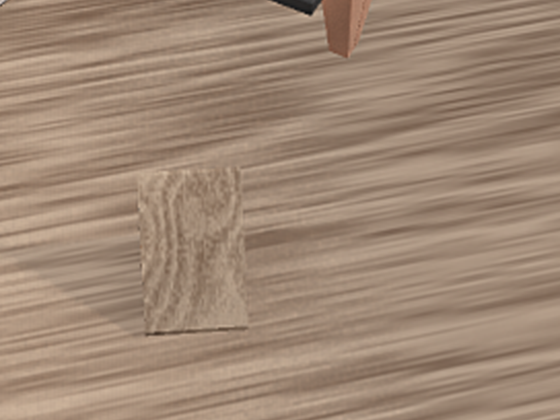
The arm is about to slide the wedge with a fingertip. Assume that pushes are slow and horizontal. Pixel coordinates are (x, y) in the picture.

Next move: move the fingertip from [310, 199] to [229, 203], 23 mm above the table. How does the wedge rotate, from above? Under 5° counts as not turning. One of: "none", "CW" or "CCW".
CCW
